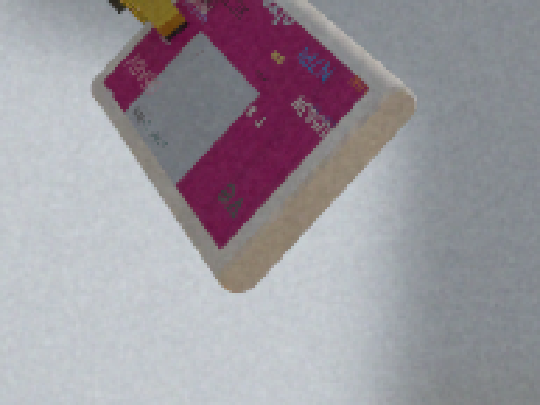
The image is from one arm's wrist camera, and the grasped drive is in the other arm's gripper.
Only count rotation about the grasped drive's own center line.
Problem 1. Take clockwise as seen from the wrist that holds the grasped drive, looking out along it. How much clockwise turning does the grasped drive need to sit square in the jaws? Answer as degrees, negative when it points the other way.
-11
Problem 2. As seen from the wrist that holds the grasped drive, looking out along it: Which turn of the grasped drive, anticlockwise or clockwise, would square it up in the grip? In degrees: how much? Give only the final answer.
anticlockwise, 11 degrees
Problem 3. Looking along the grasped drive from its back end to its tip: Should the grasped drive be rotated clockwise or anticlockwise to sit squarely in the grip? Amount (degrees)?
anticlockwise, 11 degrees
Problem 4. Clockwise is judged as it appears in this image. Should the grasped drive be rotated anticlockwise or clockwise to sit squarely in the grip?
clockwise
